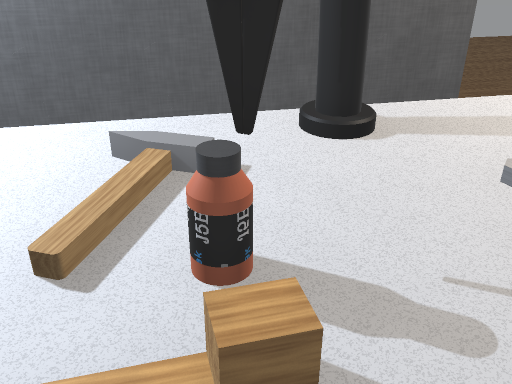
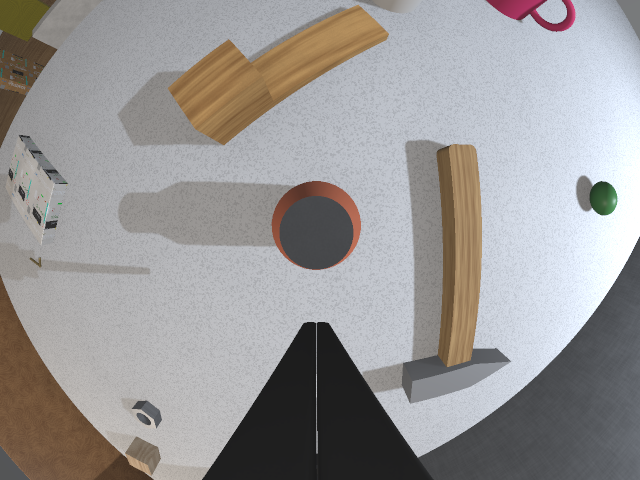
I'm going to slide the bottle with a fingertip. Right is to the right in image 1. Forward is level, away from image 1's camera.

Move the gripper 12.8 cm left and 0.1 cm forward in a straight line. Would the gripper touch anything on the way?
No
